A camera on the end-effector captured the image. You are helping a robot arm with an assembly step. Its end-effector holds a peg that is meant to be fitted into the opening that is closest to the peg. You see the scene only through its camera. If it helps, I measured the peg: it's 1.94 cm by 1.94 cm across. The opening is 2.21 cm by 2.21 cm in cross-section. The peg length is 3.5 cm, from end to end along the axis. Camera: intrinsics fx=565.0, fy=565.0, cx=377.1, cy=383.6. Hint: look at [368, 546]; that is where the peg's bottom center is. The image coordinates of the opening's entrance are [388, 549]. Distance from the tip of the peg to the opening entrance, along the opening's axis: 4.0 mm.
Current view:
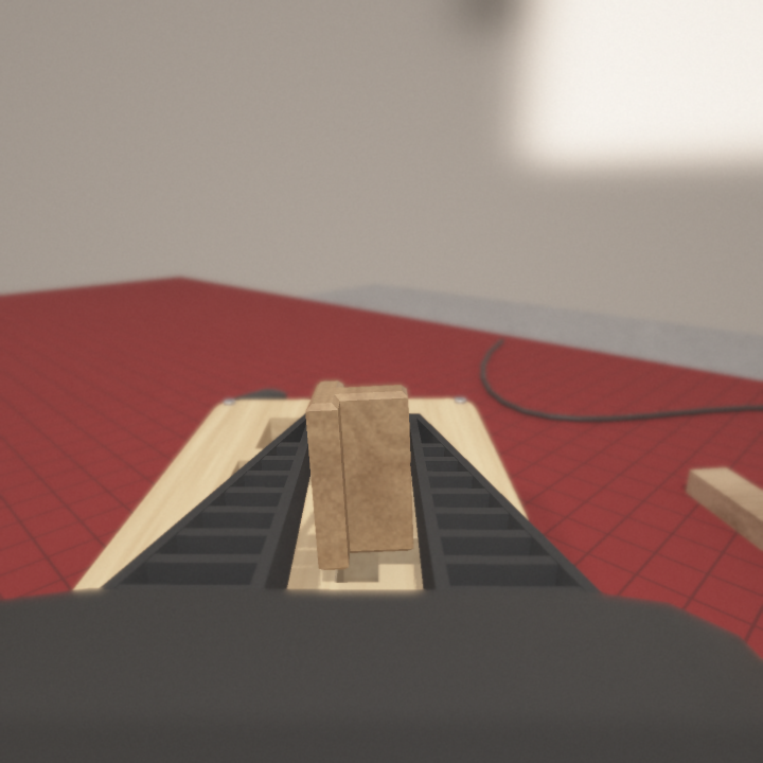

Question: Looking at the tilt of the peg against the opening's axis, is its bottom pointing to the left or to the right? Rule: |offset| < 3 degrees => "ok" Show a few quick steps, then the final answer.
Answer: Bottom at [368, 546]
30 mm back along its center line: [360, 413]
If it were straight, that would be at [366, 416]
The difference has a component of 6.0 px to the left
At about 4.97 px/mm, that's 6.0 / 4.97 = 1.2 mm
Its top leans asin(1.2 / 30) = 2° that way, so its bottom points to the right
=> ok
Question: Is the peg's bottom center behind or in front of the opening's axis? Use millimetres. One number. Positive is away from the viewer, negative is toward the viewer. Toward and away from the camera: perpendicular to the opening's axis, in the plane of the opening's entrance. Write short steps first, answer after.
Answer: Bottom at [368, 546], opening at [388, 549]
Gap along the axis ≈ 4.0 mm
Pushed straight in, it lands at [368, 561]
Its miss has a component of 12.0 px toward the viewer
Scale that way ≈ 2.7 px/mm
Offset = 12.0 / 2.7 = 4.4 mm
=> -4.4
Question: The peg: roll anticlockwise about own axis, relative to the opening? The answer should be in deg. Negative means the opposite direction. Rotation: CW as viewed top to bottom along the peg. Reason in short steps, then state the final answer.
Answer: Across its bottom, its midline runs from [328, 547] to [407, 544]
Matched to the opening, that would run from [328, 547] to [407, 544]
So it's rolled about 0°
=> 0
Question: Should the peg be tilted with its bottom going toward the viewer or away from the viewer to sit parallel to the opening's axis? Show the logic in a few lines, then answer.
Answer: Bottom at [368, 546]
30 mm back along its center line: [360, 413]
If it were straight, that would be at [366, 416]
The difference has a component of 3.5 px away from the viewer
At about 1.8 px/mm, that's 3.5 / 1.8 = 1.9 mm
Its top leans asin(1.9 / 30) = 4° that way, so its bottom points toward the viewer
=> away
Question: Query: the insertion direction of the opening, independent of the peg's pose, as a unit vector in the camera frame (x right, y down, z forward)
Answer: [0.01, 0.95, 0.31]
